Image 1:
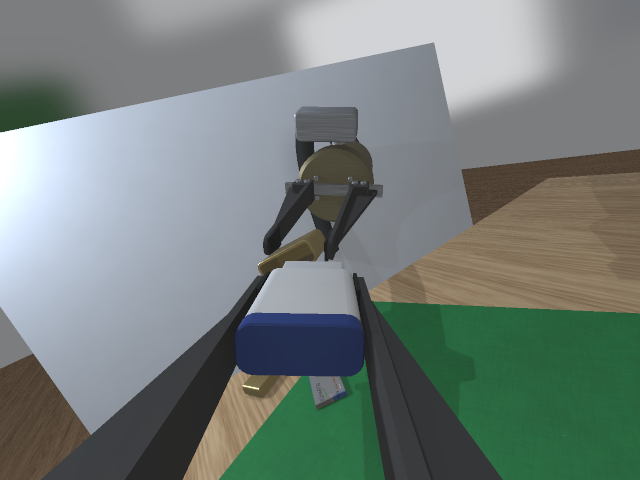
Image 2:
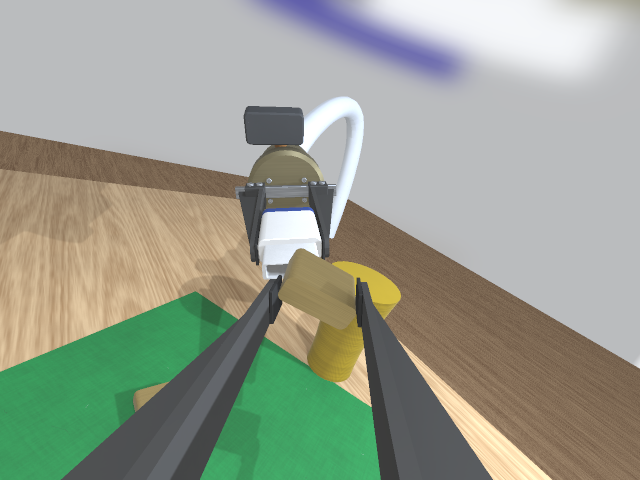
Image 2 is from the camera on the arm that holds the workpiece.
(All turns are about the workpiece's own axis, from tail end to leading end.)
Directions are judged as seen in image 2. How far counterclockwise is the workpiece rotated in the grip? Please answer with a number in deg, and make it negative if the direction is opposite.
-31
